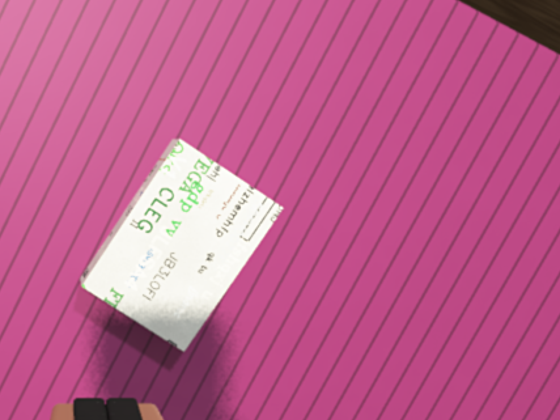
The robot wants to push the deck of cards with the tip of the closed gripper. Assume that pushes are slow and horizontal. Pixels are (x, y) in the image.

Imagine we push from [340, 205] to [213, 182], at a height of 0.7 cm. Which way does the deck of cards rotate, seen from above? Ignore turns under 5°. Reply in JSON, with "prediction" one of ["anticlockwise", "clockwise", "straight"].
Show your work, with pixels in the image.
In the image, it goes mostly left.
The center of mass is at [178, 244].
The push's line passes above the center of mass.
Pushing left, above the center of mass, turns it counterclockwise.
Answer: {"prediction": "anticlockwise"}
